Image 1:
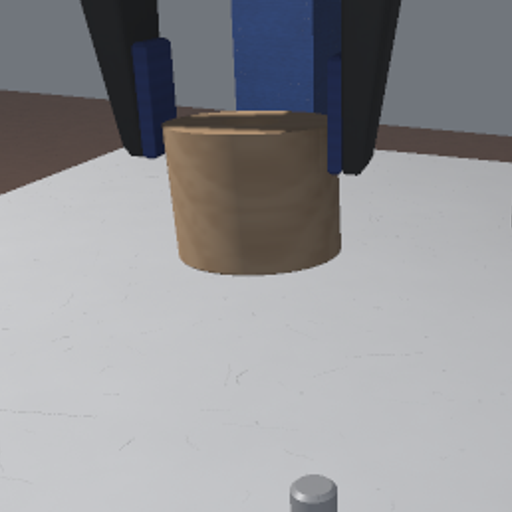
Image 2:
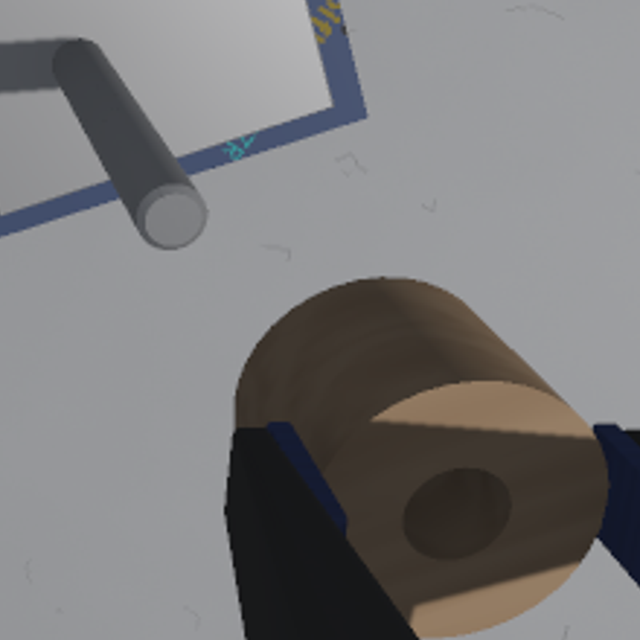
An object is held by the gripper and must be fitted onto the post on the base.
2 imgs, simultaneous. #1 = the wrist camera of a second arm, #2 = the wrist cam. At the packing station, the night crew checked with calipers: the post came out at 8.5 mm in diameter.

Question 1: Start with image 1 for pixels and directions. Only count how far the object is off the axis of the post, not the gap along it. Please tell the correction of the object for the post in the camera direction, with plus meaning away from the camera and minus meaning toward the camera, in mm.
-3.0 mm
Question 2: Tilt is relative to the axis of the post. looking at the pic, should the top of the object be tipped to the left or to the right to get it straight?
right
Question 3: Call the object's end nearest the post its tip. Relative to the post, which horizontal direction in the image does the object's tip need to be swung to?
Left
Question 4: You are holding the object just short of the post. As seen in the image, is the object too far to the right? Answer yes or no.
No
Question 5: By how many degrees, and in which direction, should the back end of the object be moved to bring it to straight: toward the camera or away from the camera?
2.8°, toward the camera
